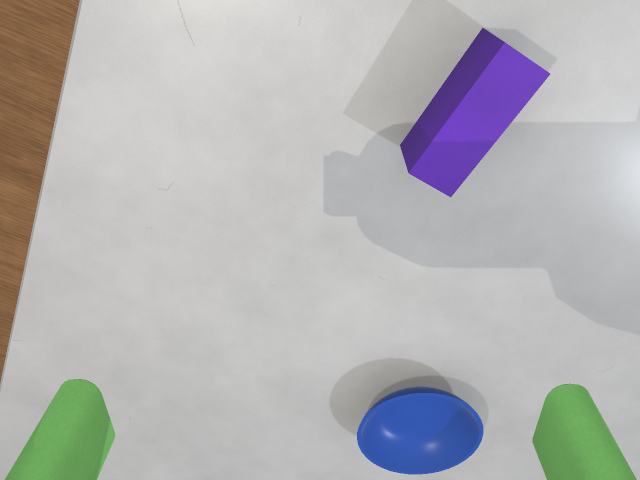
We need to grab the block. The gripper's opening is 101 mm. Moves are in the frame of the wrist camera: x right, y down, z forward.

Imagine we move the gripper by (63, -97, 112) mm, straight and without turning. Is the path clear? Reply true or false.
true

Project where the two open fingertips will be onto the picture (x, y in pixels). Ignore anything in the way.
(347, 116) and (569, 116)

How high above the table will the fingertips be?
43 mm

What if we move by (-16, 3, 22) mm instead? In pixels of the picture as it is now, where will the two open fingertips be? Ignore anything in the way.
(86, 395) and (445, 399)

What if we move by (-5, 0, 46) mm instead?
(152, 364) and (461, 366)
